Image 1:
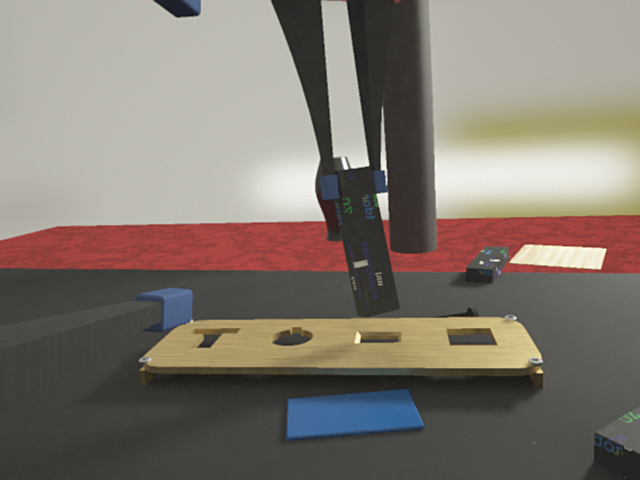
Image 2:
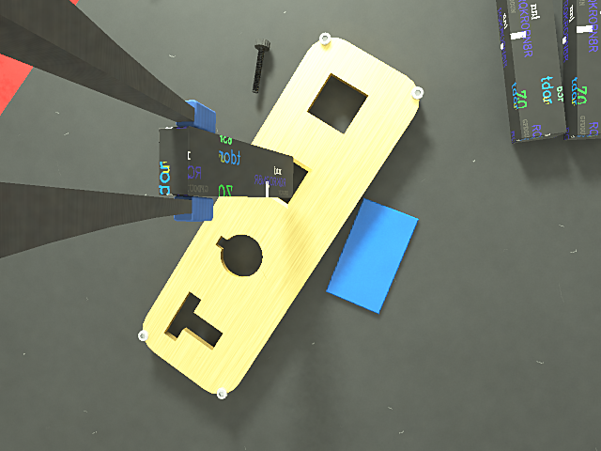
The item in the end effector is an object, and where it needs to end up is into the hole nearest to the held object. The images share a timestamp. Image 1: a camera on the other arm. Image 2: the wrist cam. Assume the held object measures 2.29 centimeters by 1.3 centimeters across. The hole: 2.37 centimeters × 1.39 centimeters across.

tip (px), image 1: (378, 312)
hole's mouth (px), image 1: (378, 336)
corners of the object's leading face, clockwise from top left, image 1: (358, 316), (389, 308), (399, 309), (366, 317)
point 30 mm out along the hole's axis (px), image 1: (376, 289)
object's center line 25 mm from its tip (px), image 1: (370, 272)
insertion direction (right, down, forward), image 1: [0.07, 0.98, 0.20]
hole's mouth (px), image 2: (288, 181)
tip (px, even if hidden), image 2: (282, 177)
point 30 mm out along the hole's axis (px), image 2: (278, 176)
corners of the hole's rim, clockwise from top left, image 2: (289, 158), (308, 171), (287, 204), (268, 192)
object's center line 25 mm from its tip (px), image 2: (262, 174)
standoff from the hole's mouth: 15 mm
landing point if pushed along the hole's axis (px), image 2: (287, 180)
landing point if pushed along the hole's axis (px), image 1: (379, 336)

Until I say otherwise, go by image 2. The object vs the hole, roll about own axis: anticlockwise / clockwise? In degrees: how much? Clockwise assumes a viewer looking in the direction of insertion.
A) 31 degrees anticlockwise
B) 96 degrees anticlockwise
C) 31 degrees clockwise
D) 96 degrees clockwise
A

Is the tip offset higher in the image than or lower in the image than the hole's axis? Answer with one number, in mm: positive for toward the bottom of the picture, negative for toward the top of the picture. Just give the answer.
-1

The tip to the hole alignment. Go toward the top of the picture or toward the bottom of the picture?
down

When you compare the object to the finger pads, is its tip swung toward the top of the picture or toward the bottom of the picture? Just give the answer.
up

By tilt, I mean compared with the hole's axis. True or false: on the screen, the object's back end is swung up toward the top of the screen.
False

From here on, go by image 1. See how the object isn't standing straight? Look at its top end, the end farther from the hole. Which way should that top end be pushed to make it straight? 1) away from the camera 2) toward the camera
2

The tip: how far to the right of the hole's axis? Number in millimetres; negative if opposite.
1
